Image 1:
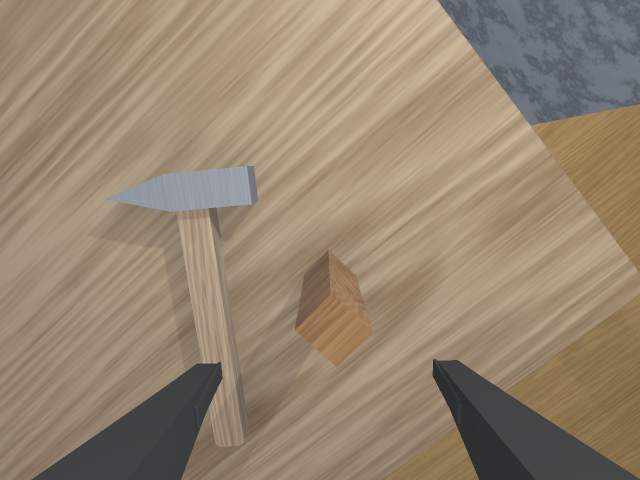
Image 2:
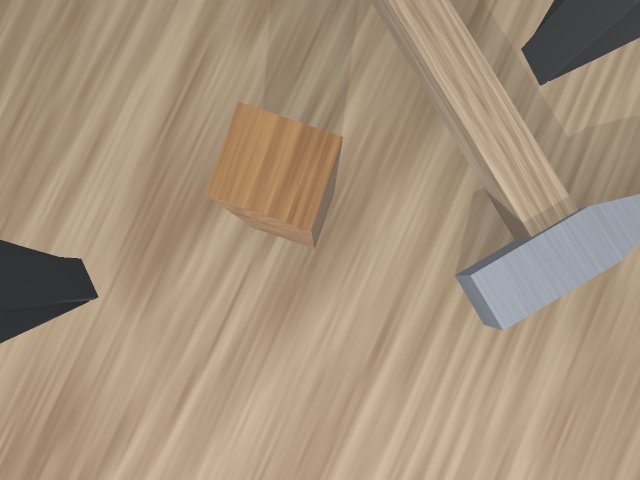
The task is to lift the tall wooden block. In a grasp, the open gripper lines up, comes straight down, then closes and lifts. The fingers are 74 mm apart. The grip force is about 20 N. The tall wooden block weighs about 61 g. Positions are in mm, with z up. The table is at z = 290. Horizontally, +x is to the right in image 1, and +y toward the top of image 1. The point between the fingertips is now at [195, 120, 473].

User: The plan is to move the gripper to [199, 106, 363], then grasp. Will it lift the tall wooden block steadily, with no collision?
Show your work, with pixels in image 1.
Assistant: Open fingertips: [273, 299] and [387, 297]
Their height above the table: 73 mm
Way in: clear.
The fingers overlap it by 38 mm from their tips.
Width at the pads: 41 mm
Once gripped, the pads press on it about 10° from head-on.
Weight: about 61 g
Center of mass: [331, 296], 5 mm horizontally from the middle of where it's gripped
The pads can hold that.
Answer: Yes
